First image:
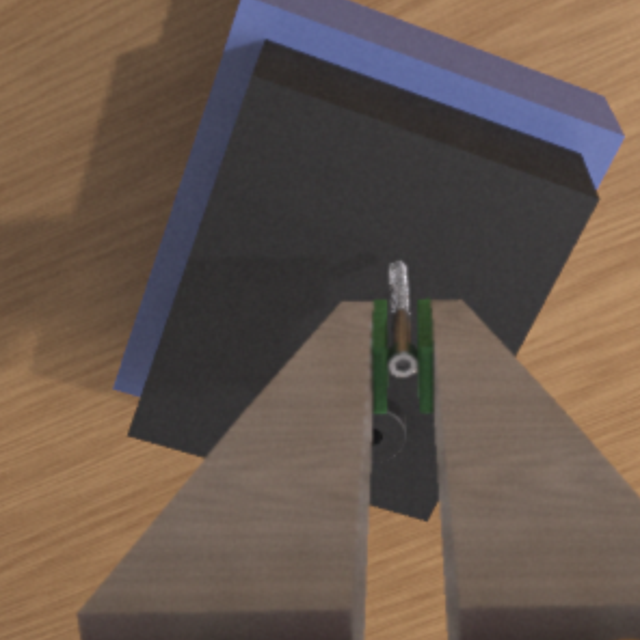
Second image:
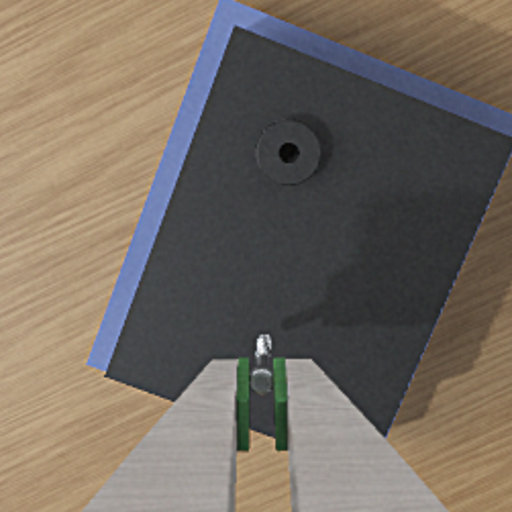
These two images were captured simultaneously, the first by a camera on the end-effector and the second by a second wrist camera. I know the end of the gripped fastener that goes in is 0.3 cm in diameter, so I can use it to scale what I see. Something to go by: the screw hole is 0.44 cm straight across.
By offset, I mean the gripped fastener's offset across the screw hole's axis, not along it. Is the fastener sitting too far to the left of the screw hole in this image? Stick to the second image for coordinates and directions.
Yes
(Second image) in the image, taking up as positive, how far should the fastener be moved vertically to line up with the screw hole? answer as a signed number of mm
+39.5 mm
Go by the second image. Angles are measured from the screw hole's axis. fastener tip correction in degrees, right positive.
-2
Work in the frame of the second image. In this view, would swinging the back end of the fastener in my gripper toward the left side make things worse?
Yes
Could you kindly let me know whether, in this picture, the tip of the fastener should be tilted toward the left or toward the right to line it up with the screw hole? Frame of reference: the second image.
The tip should be tilted toward the left.
